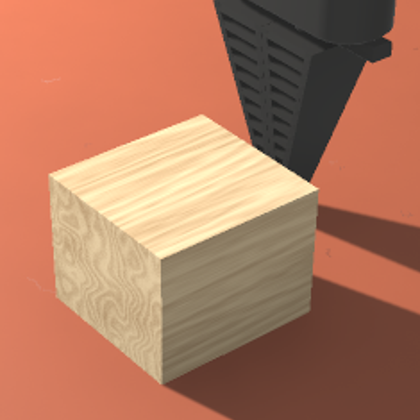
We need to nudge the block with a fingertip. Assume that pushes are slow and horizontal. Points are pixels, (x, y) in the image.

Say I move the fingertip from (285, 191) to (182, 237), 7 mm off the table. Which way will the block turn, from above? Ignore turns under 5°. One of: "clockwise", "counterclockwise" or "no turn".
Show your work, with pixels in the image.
In the image, it goes mostly left.
The center of mass is at (182, 245). Projected to the push's height, it's at (182, 289).
The push's line passes above the center of mass.
Pushing left, above the center of mass, turns it counterclockwise.
Answer: counterclockwise
